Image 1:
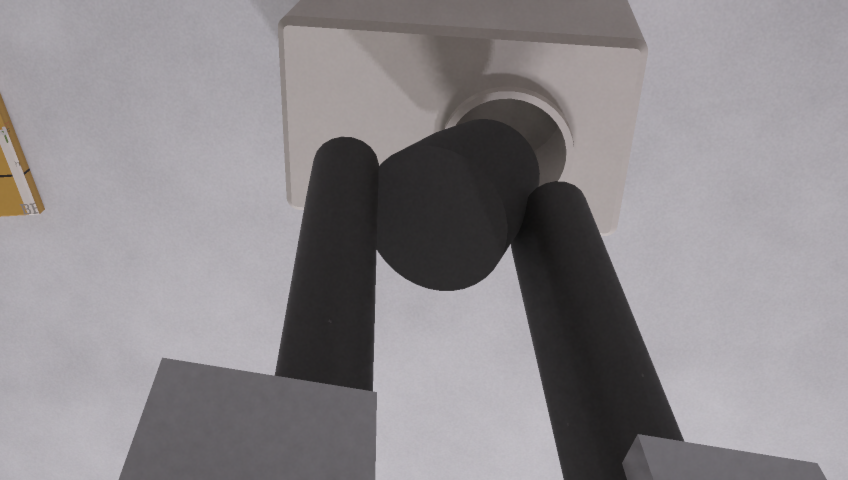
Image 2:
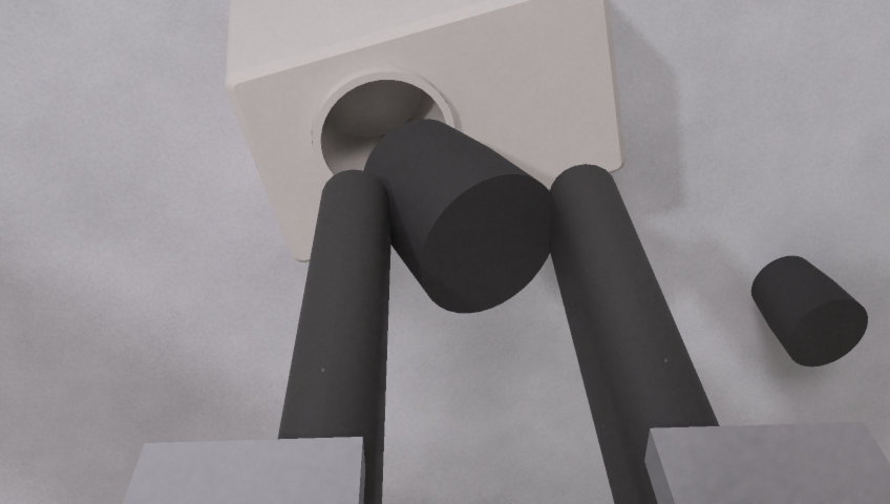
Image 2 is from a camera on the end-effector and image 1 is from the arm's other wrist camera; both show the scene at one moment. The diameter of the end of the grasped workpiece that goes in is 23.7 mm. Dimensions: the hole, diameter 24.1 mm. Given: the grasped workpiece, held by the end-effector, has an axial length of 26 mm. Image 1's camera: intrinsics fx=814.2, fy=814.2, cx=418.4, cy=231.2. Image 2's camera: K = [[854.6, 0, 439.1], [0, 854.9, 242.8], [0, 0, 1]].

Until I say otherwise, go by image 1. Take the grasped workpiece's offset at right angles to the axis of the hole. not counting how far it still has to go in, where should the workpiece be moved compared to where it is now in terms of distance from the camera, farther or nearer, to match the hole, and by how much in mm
farther, 1.7 mm

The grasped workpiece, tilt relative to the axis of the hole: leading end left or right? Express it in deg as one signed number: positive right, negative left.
17

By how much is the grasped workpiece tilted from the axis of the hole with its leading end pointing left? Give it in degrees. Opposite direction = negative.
-17

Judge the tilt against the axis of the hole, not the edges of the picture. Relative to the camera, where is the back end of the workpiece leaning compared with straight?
Toward the camera

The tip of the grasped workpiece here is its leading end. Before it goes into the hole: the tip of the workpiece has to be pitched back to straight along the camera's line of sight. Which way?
Toward the lens
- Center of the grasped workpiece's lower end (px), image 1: (487, 171)
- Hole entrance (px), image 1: (506, 155)
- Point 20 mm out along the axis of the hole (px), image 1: (503, 199)
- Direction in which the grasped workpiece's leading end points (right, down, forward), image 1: [0.40, -0.36, 0.84]
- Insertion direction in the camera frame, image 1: [0.12, -0.49, 0.87]
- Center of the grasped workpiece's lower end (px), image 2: (414, 172)
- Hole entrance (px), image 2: (384, 139)
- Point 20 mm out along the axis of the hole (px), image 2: (400, 190)
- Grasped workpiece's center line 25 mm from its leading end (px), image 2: (486, 241)
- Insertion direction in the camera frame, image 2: [-0.18, -0.53, 0.82]
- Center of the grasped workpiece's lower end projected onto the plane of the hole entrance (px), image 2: (404, 142)
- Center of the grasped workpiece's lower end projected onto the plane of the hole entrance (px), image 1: (489, 146)

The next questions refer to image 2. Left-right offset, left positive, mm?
-3.4 mm

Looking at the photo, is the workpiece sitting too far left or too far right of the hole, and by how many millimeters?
Too far right, 3.4 mm
